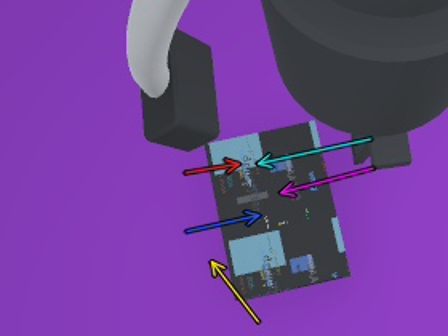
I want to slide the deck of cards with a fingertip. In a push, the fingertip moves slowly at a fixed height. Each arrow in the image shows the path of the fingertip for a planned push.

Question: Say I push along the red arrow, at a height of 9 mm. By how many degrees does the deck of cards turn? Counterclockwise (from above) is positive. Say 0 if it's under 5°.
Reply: -14
